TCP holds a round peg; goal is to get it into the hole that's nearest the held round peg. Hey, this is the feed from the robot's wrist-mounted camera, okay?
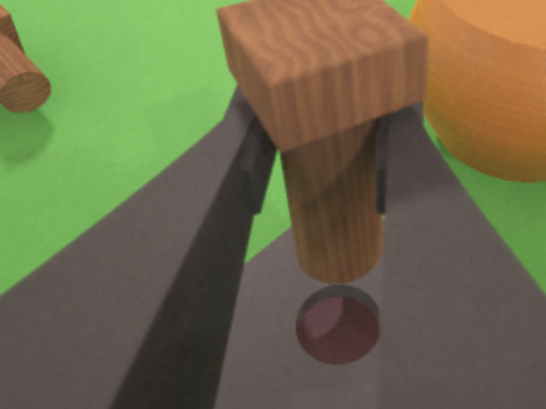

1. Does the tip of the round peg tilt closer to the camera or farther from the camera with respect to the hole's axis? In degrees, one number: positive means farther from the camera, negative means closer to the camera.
-1

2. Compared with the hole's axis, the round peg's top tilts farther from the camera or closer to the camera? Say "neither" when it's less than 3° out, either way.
neither

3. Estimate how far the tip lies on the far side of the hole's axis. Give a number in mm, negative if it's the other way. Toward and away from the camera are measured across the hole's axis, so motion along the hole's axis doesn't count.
-2.1

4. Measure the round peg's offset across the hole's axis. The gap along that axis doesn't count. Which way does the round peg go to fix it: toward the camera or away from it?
Away from the camera, 2.1 mm.

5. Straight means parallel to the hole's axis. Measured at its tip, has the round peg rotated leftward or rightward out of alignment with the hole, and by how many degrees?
Rightward, 4°

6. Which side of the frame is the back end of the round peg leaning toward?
Left
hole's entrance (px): (339, 322)
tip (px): (339, 246)
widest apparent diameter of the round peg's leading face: 88 px
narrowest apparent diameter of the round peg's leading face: 70 px
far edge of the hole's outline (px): (340, 284)
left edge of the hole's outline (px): (295, 323)
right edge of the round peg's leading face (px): (383, 243)
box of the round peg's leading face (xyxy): [295, 213, 382, 283]
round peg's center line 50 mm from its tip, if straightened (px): (343, 94)
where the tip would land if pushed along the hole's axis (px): (337, 329)
